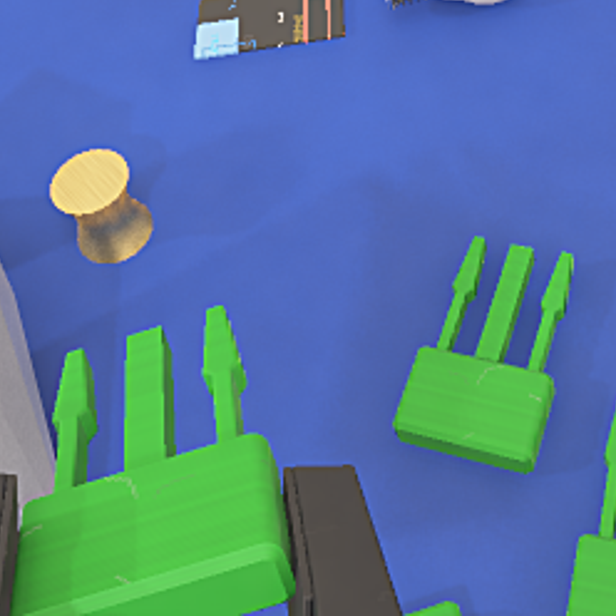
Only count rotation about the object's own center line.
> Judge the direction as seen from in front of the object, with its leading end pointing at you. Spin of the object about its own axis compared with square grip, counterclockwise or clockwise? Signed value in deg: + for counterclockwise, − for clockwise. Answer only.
-18.5
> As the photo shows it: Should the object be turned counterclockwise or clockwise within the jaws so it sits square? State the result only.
clockwise
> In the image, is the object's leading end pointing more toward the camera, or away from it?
away
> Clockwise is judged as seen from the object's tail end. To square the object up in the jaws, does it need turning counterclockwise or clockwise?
clockwise
